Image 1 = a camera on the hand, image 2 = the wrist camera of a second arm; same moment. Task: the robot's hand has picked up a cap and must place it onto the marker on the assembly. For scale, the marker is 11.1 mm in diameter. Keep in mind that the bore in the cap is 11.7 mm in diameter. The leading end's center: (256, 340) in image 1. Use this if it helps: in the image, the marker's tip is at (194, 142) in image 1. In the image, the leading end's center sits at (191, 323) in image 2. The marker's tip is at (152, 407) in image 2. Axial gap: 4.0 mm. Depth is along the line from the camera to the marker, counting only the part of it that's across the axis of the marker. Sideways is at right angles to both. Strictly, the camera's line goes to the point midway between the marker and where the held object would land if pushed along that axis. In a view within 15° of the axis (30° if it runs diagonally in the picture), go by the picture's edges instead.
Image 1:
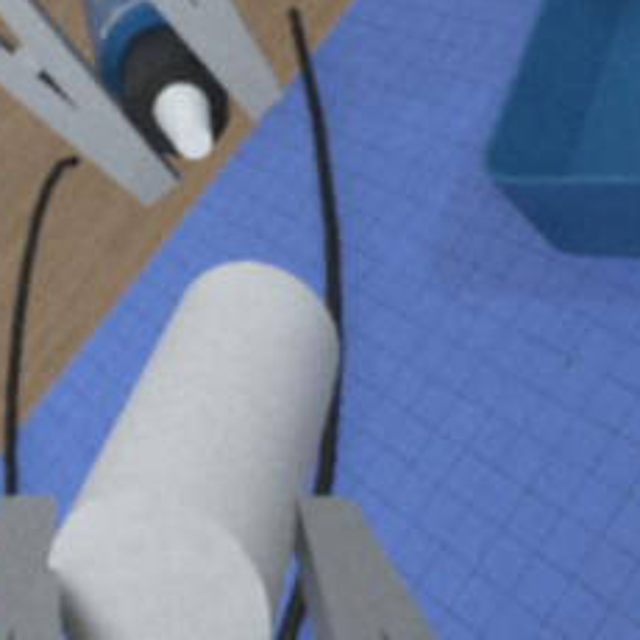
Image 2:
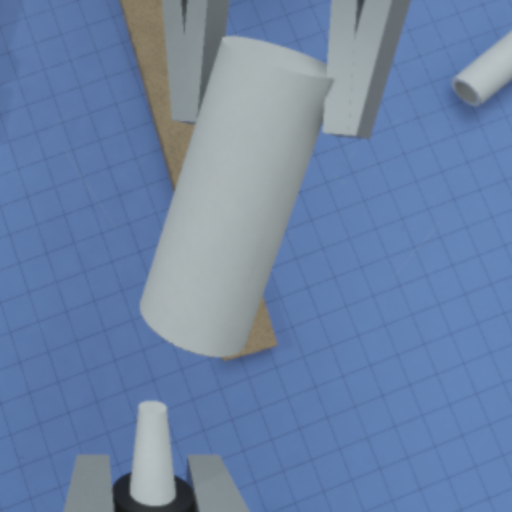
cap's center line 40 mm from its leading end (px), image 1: (158, 594)
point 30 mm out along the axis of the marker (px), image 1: (243, 269)
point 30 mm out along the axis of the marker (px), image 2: (152, 162)
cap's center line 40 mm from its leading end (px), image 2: (278, 61)
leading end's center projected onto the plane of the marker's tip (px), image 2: (191, 350)
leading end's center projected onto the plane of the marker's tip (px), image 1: (249, 321)
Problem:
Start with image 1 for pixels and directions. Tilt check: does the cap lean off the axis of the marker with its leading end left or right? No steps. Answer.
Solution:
right
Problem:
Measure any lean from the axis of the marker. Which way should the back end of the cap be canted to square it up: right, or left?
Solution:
It should be canted right.
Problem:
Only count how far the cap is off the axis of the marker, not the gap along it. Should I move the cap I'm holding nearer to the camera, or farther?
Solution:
I should move it nearer.
